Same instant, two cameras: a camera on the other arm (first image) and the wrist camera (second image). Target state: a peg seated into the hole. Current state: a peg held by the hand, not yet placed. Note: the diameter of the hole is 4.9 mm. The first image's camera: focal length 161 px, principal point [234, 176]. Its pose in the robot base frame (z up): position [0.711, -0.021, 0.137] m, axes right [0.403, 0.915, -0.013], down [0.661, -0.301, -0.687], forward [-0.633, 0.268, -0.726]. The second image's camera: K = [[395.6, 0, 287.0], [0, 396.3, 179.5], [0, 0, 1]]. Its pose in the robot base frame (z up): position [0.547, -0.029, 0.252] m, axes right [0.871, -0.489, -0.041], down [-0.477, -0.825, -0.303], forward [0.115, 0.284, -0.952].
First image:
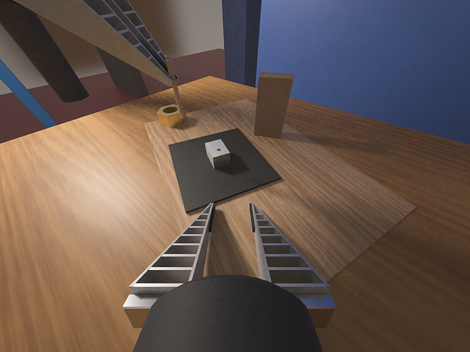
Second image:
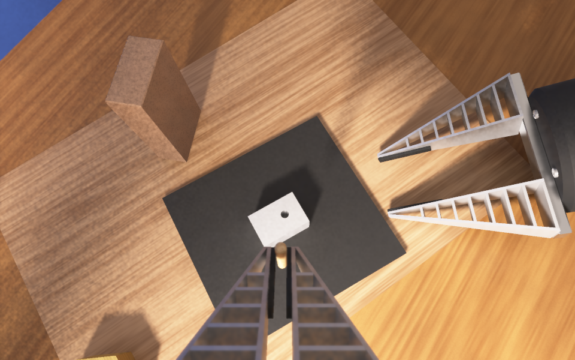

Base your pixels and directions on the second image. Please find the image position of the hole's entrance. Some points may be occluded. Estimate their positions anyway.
[284, 214]
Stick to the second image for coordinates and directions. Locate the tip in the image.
[282, 264]
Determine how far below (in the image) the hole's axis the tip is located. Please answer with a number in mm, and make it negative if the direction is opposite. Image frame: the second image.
32.9
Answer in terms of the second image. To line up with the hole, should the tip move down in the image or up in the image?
Up
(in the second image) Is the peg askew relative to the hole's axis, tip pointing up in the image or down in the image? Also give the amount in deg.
Down, 1 deg
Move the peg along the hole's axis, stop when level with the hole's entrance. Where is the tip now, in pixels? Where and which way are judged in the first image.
[191, 148]
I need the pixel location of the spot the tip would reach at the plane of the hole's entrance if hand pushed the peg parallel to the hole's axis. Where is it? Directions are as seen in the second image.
[285, 270]
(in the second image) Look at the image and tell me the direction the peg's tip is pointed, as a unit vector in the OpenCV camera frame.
[0.00, 0.32, 0.95]
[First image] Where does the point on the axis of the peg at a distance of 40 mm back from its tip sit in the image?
[171, 73]
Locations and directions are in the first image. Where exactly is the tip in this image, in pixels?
[183, 118]
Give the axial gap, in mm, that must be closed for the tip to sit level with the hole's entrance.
38.2 mm
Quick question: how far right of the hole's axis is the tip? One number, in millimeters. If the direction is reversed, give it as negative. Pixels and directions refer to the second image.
0.7
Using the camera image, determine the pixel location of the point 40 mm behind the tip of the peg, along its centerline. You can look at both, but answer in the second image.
[281, 251]
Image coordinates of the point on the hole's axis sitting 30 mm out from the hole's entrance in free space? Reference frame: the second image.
[282, 201]
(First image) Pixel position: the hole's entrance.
[218, 149]
